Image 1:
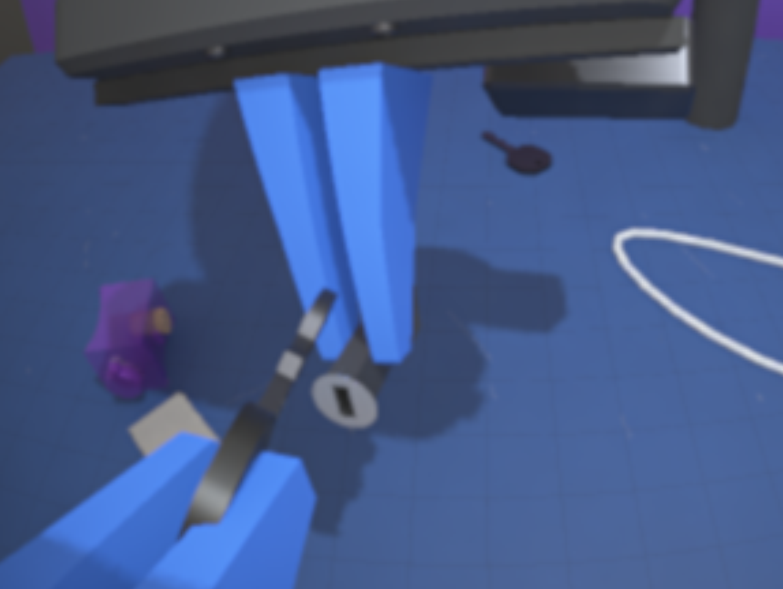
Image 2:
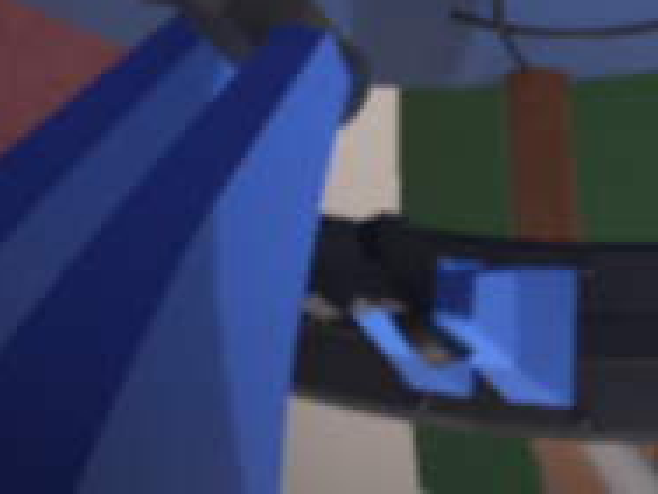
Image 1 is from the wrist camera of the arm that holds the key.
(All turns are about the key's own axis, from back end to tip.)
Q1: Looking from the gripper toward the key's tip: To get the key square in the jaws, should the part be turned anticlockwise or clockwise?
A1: anticlockwise

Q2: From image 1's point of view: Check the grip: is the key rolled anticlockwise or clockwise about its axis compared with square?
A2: clockwise

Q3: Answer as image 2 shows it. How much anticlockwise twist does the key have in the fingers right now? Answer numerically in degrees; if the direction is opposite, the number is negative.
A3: +30

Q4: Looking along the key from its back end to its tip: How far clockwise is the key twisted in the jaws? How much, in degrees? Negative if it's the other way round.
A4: +30
